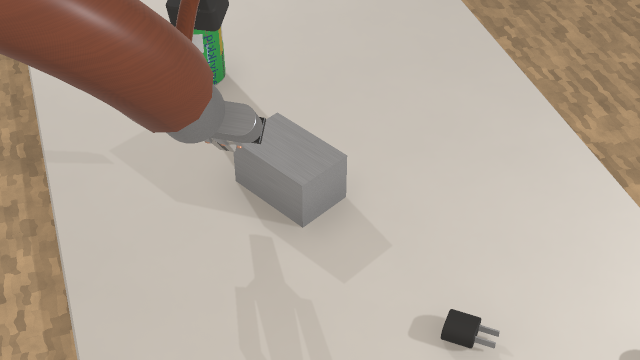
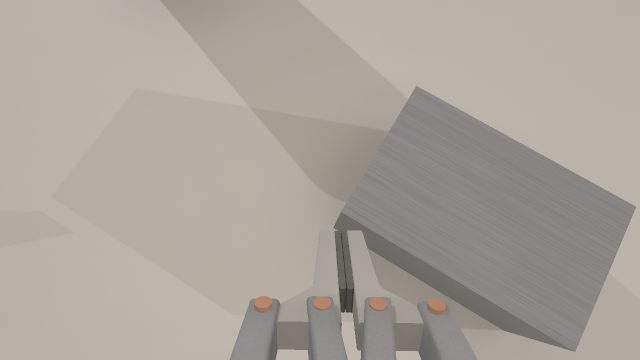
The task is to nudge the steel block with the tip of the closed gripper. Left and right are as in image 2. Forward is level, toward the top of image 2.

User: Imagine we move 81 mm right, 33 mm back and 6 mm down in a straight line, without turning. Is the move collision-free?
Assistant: No.
